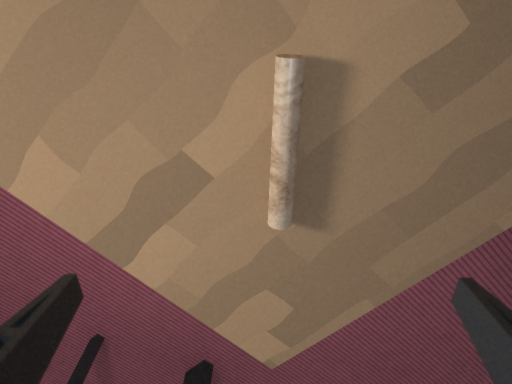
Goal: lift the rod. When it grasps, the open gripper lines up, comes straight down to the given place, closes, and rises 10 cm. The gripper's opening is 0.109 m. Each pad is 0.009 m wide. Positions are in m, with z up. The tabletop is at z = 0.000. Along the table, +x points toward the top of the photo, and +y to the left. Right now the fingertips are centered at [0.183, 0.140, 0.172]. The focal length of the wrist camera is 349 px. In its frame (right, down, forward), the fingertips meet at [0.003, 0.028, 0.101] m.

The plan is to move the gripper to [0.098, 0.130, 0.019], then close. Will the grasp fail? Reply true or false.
true
